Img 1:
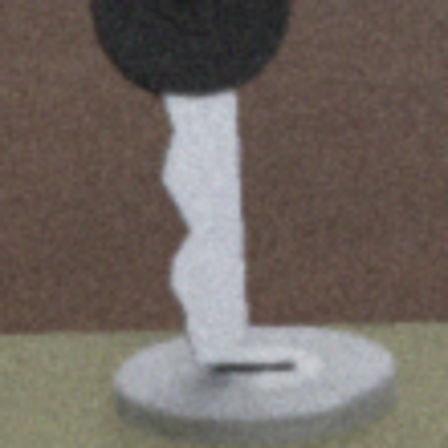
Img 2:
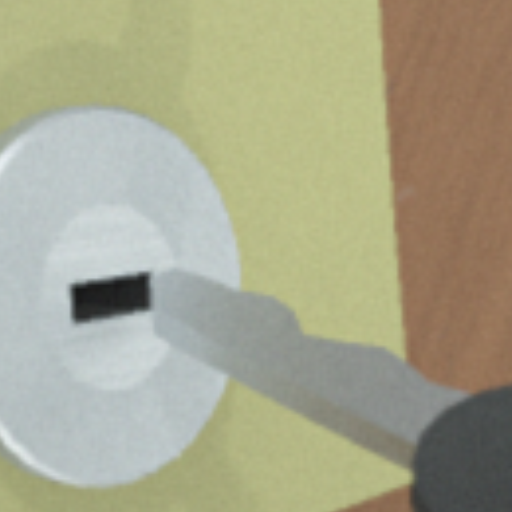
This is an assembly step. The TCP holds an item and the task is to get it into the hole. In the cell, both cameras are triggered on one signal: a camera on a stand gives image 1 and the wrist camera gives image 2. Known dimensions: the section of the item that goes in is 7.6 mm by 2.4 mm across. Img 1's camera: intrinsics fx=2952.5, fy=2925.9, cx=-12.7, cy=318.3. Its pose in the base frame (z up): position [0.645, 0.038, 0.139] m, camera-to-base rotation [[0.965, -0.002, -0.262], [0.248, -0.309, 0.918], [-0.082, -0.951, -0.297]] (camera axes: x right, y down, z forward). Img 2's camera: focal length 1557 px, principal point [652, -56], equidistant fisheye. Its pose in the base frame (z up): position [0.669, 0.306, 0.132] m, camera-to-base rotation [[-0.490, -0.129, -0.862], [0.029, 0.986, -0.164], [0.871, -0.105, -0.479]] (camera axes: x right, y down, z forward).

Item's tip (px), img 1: [208, 364]
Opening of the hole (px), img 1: [254, 368]
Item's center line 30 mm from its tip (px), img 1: [194, 67]
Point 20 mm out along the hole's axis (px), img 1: [242, 175]
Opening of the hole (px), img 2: [112, 297]
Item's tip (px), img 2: [162, 286]
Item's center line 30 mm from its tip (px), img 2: [485, 449]
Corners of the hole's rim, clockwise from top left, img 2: [68, 283], [151, 270], [154, 310], [72, 325]
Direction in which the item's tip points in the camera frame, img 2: [-0.86, -0.23, 0.46]
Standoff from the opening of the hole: 0.6 mm
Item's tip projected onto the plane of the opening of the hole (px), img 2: [156, 286]
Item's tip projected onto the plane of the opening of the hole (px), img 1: [208, 370]
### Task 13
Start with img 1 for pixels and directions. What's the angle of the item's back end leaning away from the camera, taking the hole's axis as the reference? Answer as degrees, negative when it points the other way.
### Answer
20
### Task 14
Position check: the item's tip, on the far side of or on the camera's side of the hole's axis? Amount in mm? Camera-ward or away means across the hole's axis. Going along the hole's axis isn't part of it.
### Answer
Far side, 0.2 mm
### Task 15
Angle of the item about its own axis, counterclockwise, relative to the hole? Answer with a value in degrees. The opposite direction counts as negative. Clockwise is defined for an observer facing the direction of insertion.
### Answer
15
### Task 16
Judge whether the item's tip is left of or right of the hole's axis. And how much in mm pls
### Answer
Left, 4.5 mm
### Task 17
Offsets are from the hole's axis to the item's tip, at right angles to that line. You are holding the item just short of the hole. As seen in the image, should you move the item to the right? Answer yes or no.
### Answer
Yes
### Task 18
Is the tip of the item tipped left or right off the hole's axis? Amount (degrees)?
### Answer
Left, 1 degree
